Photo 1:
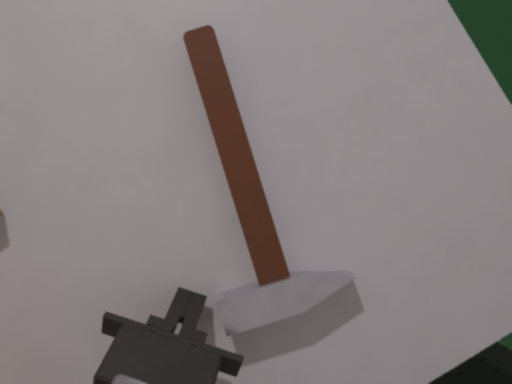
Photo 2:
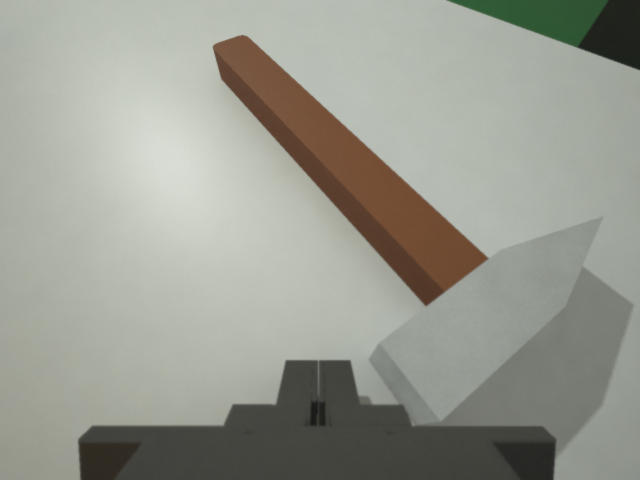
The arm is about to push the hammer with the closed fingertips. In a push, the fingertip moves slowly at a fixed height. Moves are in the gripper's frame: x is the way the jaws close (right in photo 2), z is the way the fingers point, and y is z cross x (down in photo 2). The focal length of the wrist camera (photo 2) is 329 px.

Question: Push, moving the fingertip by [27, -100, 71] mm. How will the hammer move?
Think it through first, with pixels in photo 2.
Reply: The push goes from [318, 370] to [363, 155].
In photo 2, it goes mostly up.
The center of mass is at [457, 289]. Projected to the push's height, it's at [453, 294].
The push's line passes left of the center of mass.
Pushing up, left of the center of mass, turns it clockwise.
Answer: It slides, and turns clockwise by about 25° (seen from above).
